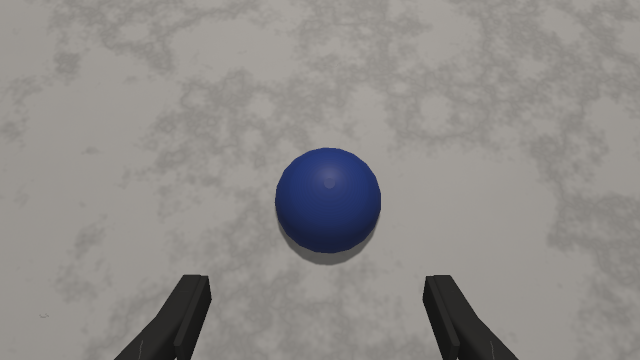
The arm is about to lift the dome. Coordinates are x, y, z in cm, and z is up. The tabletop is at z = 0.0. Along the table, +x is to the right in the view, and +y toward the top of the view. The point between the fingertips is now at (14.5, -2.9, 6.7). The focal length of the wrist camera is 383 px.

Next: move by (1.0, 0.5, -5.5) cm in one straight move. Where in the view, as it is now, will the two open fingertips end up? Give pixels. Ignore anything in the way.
(267, 282) and (412, 283)

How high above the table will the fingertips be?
1.2 cm

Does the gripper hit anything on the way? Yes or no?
No
